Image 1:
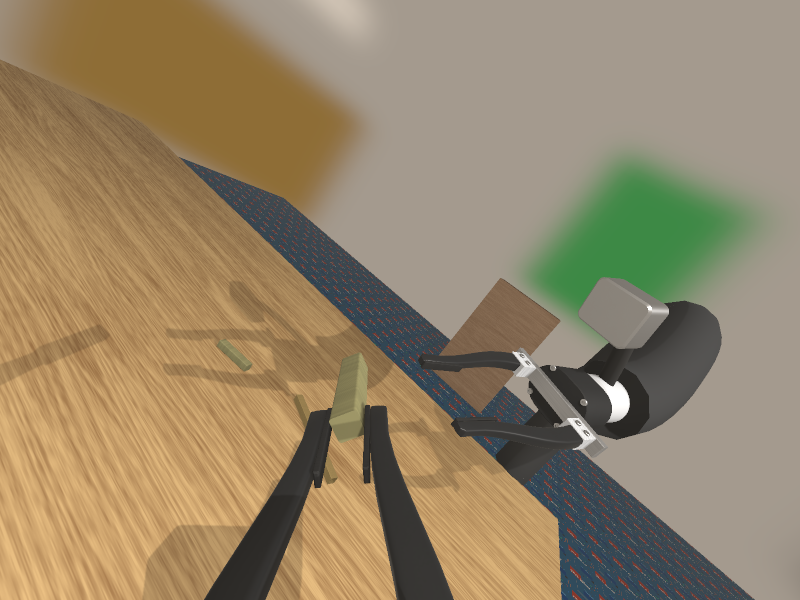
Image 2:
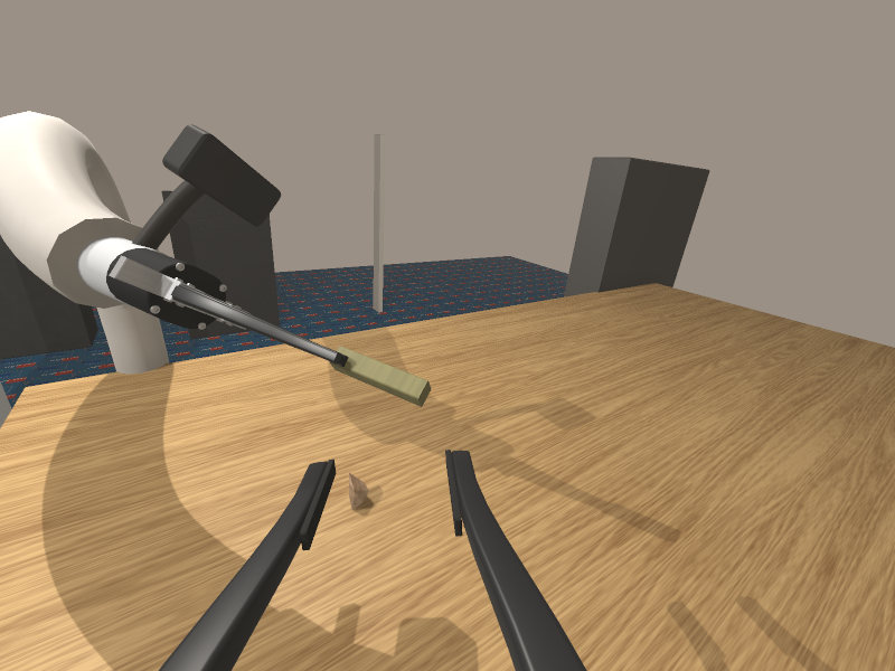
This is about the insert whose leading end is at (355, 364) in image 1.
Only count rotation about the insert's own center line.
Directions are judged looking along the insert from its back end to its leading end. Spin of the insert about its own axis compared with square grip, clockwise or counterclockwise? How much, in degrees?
18° counterclockwise

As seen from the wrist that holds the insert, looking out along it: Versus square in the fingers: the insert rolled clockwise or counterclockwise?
counterclockwise

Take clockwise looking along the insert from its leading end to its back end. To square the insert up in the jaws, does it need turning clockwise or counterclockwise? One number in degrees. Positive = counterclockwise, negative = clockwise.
+18

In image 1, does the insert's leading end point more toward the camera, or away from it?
away
